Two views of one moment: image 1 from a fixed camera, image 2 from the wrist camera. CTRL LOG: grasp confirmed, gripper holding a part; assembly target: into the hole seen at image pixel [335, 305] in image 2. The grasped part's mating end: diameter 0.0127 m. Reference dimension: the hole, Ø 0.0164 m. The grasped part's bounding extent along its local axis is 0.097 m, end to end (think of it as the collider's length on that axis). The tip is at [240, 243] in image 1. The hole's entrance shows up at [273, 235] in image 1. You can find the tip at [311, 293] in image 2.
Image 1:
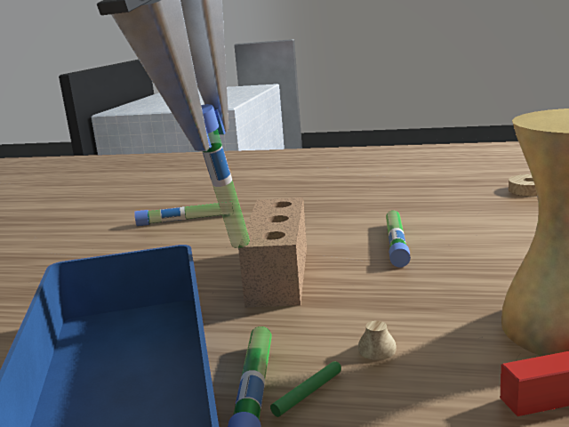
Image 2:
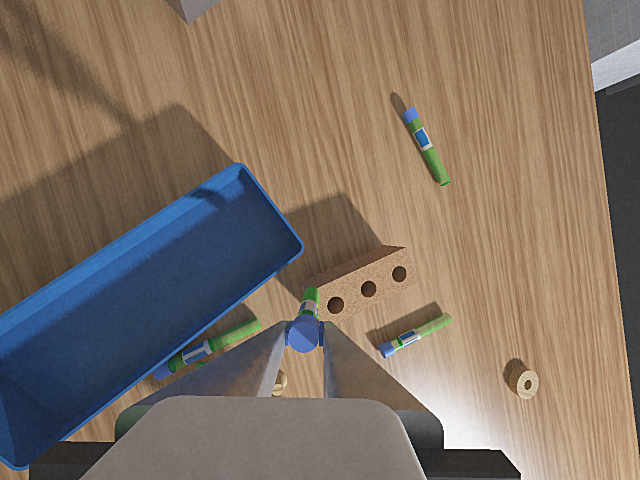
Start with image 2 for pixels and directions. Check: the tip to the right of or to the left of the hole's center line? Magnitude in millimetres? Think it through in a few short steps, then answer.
Tip at [311, 293], hole at [335, 305]
Gap along the axis ≈ 1.7 mm
Pushed straight in, it lands at [311, 292]
Its miss has a component of 24.4 px left
Scale that way ≈ 1.07 px/mm
Offset = 24.4 / 1.07 = 22.8 mm
=> 22.8 mm left
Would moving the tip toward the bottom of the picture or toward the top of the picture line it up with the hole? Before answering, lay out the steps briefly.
Tip at [311, 293], hole at [335, 305]
Gap along the axis ≈ 1.7 mm
Pushed straight in, it lands at [311, 292]
Its miss has a component of 14.3 px toward the top of the picture
Scale that way ≈ 1.1 px/mm
Offset = 14.3 / 1.1 = 13.0 mm
=> down
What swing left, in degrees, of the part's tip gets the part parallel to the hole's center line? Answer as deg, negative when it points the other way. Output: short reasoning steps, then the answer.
Tip at [311, 293]
50 mm back along its center line: [308, 309]
If it were straight, that would be at [328, 310]
The difference has a component of 18.8 px left
At about 1.42 px/mm, that's 18.8 / 1.42 = 13.2 mm
Its tail end leans asin(13.2 / 50) = 15° that way, so its tip points right
=> 15
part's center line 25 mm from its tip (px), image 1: [231, 212]
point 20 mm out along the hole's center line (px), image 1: [271, 207]
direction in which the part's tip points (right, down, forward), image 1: [0.21, 0.83, 0.52]
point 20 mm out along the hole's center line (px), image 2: [343, 312]
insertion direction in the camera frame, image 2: [-0.26, -0.03, 0.97]
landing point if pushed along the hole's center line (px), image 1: [241, 245]
